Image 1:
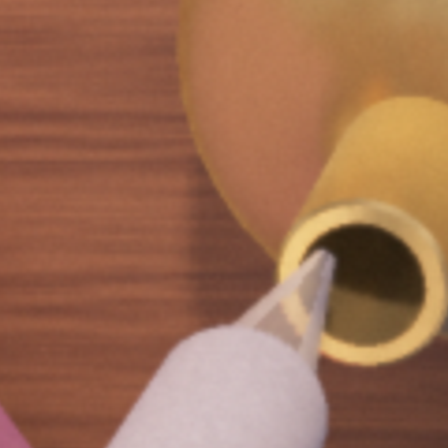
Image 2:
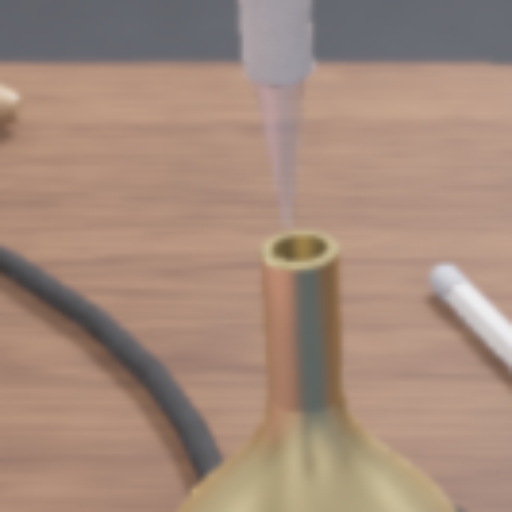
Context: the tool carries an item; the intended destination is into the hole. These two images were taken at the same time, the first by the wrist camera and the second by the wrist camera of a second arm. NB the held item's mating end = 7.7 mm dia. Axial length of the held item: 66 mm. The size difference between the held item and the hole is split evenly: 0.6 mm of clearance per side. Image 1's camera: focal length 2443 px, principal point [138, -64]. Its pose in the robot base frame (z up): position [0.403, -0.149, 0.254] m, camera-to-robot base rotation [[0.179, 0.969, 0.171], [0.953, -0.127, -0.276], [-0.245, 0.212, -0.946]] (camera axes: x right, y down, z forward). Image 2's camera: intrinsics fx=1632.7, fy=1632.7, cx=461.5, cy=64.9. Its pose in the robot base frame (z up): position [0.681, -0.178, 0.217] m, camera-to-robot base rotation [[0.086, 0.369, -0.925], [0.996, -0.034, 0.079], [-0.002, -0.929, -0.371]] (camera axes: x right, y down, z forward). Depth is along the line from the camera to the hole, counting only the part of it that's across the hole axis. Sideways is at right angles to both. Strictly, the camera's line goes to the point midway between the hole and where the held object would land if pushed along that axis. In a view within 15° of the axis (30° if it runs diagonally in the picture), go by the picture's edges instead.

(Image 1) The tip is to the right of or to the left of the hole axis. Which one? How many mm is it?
3.0 mm left
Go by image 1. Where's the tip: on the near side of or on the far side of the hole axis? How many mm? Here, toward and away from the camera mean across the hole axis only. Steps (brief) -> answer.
Image 1: tip at [322, 261], hole at [361, 285]
Image 2: tip at [287, 225], hole at [299, 248]
Let g be the gap along the axis, d the offset away from image 1's camera, and s the offset to the right in image 1
s ≈ -3.0 mm
In image 1 it looks -0.3 mm out along the axis: 0.38 g + 0.92 d + 0.02 s = -0.3
In image 2 it looks 3.5 mm out along the axis: 0.88 g - 0.38 d - 0.27 s = 3.5
Solving: g = 2.5 mm, d = -1.3 mm
Final answer: 1.3 mm to the near side
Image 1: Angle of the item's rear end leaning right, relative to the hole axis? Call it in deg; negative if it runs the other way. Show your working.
Tip at [322, 261]
30 mm back along its center line: [222, 441]
If it were straight, that would be at [228, 444]
The difference has a component of 7.2 px left
At about 18.14 px/mm, that's 7.2 / 18.14 = 0.4 mm
Its rear end leans asin(0.4 / 30) = 1° that way, so its tip points right
Final answer: -1
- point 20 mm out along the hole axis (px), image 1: [308, 400]
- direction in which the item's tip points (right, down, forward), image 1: [0.26, -0.21, 0.94]
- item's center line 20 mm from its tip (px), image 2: [280, 106]
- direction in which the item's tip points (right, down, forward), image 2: [0.01, 0.93, 0.37]
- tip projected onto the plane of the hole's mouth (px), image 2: [288, 240]
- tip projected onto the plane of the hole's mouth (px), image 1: [329, 249]
